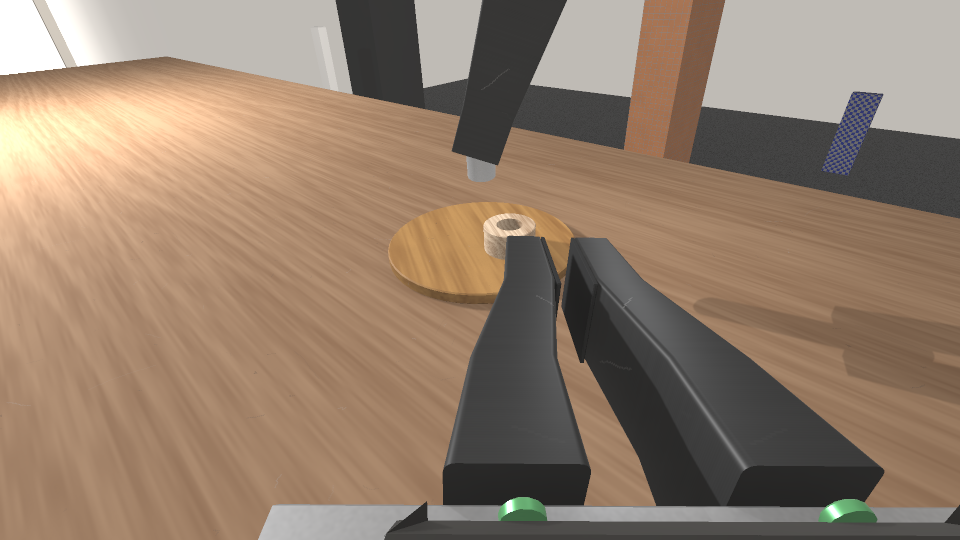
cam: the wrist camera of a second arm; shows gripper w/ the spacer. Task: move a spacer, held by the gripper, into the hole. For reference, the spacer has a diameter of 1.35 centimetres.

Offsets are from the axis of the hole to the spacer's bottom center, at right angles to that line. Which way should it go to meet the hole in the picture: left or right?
Right
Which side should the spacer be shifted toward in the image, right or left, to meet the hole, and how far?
Right, 13.5 mm
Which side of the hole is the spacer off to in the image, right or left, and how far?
Left, 13.5 mm
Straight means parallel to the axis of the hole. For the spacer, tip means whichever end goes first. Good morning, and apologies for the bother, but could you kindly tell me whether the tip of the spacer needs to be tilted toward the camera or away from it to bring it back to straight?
Toward
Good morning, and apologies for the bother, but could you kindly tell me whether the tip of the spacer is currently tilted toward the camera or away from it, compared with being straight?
Away
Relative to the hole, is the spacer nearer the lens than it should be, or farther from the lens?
Nearer
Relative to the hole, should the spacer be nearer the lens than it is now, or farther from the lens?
Farther
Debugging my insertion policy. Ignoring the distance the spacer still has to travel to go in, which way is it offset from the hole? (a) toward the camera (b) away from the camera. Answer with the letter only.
a
